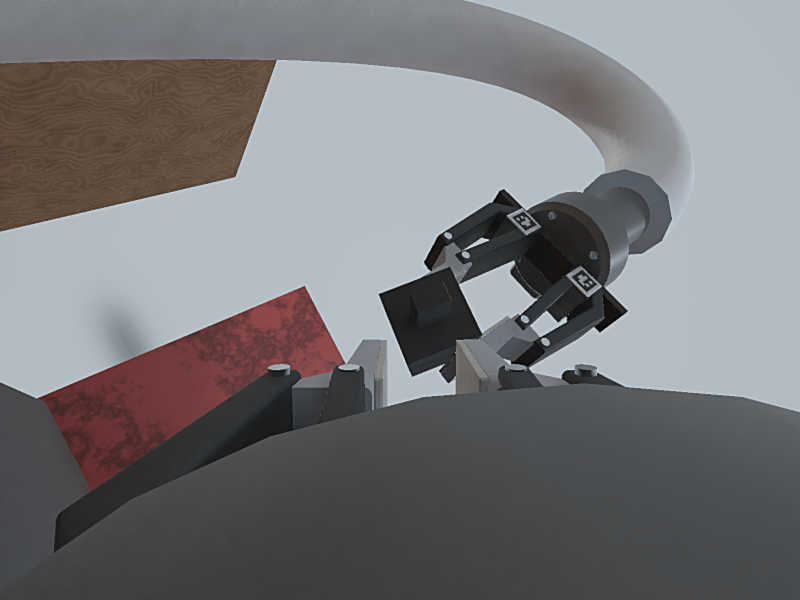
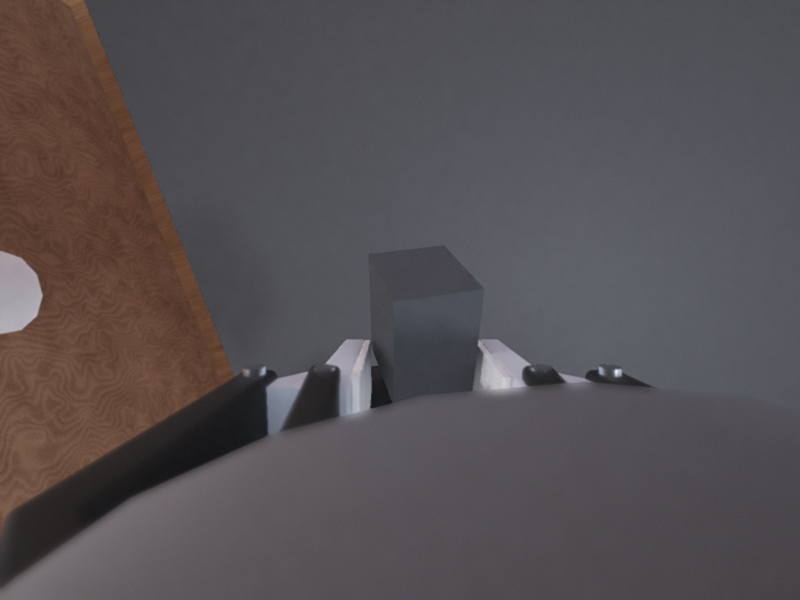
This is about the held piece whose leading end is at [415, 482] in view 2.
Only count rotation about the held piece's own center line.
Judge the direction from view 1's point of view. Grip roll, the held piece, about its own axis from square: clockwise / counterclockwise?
Clockwise
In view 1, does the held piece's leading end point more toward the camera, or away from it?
Toward
